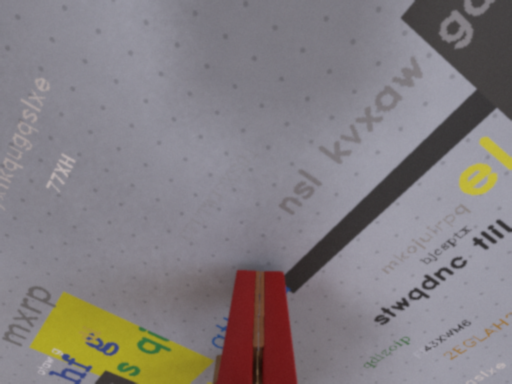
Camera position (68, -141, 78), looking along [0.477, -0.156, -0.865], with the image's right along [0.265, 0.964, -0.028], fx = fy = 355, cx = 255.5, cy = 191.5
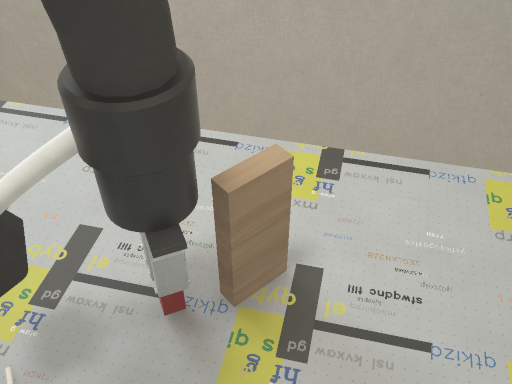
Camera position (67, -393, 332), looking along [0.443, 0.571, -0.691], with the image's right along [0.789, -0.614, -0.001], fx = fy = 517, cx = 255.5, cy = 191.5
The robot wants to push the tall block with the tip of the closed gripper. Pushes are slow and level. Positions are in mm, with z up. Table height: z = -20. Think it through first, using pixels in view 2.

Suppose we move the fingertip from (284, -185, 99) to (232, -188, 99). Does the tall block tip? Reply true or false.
Center of mass: (253, 230)
Path: (316, 141) to (262, 171)
The push is 119 mm up, and the edge of the base is 28 mm past the center of mass.
Tipping takes table friction over about 0.2, and most tables have more.
Answer: true
